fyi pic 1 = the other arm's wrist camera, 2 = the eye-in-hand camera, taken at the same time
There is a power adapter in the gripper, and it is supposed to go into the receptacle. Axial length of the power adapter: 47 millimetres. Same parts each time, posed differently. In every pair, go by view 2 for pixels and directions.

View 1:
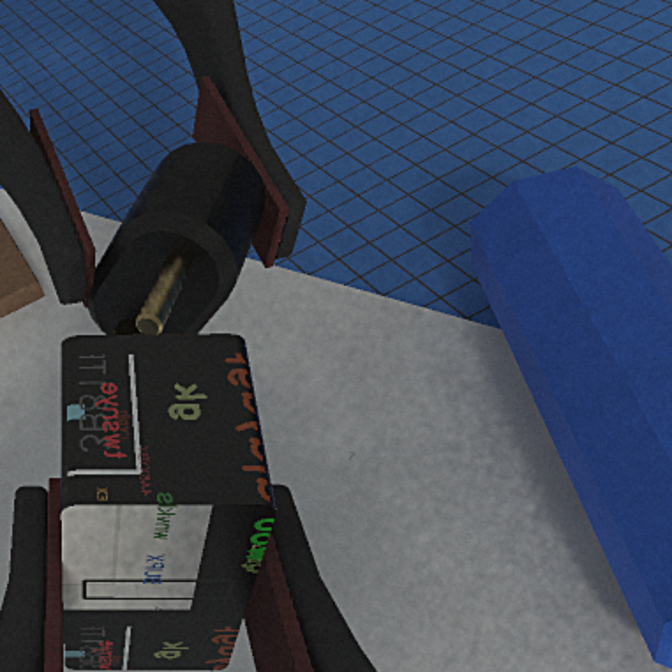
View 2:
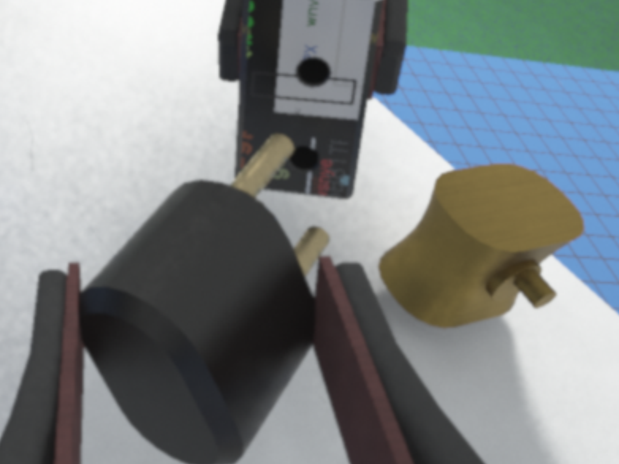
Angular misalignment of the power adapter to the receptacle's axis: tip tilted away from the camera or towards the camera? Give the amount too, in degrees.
7° towards
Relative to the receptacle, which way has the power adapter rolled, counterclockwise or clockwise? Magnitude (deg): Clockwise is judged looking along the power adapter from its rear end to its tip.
24° counterclockwise
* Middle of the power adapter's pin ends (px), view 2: x=301, y=189
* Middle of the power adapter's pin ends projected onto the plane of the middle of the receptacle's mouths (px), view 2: x=309, y=130
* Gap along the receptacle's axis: 0.0190 m

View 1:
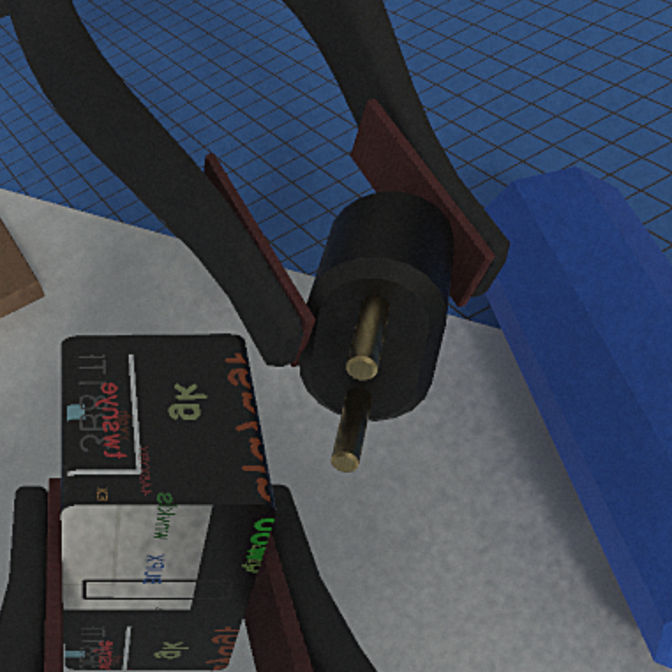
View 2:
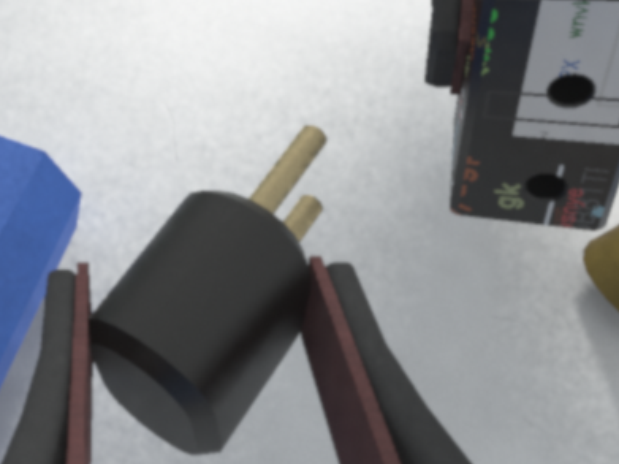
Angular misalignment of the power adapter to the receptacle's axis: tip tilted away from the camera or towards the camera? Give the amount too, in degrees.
11° towards
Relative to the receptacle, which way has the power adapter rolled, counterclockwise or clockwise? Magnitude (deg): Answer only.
5° clockwise
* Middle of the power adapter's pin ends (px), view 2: x=314, y=169
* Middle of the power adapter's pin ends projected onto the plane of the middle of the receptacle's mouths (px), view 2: x=321, y=140
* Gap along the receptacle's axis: 0.0075 m

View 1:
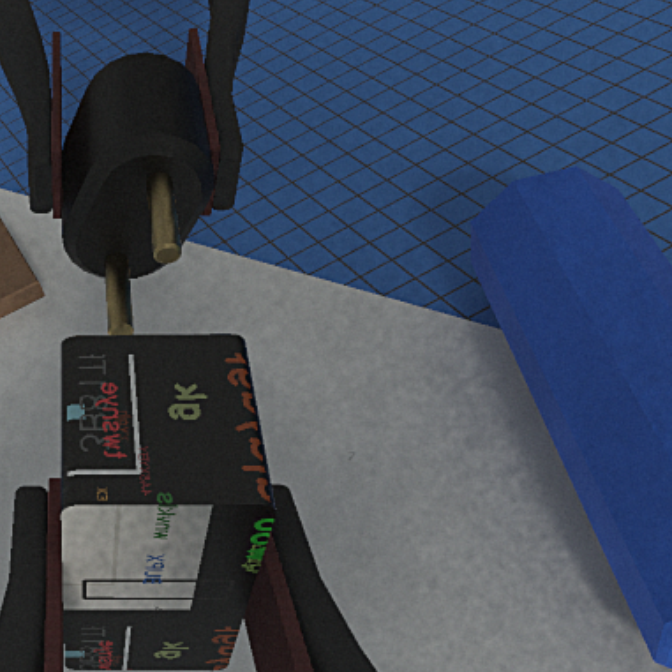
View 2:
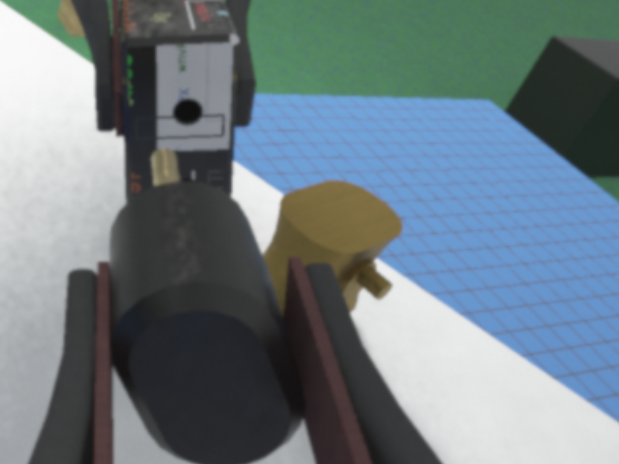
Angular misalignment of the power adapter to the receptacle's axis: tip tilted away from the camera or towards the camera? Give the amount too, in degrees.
0°
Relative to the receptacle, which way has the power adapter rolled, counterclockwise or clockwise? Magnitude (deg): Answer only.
20° counterclockwise
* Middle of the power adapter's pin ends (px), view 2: x=182, y=200
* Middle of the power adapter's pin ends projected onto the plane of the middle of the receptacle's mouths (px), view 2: x=172, y=132
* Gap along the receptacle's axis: 0.0260 m
